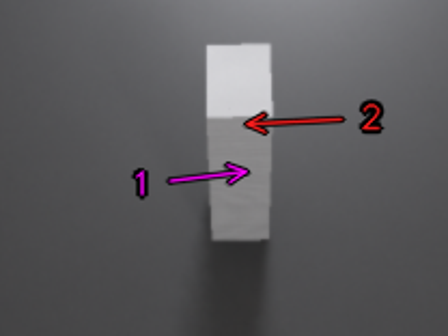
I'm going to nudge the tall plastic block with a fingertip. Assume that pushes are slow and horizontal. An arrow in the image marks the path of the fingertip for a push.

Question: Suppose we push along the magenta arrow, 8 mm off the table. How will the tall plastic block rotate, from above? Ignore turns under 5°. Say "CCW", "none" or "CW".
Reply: CW
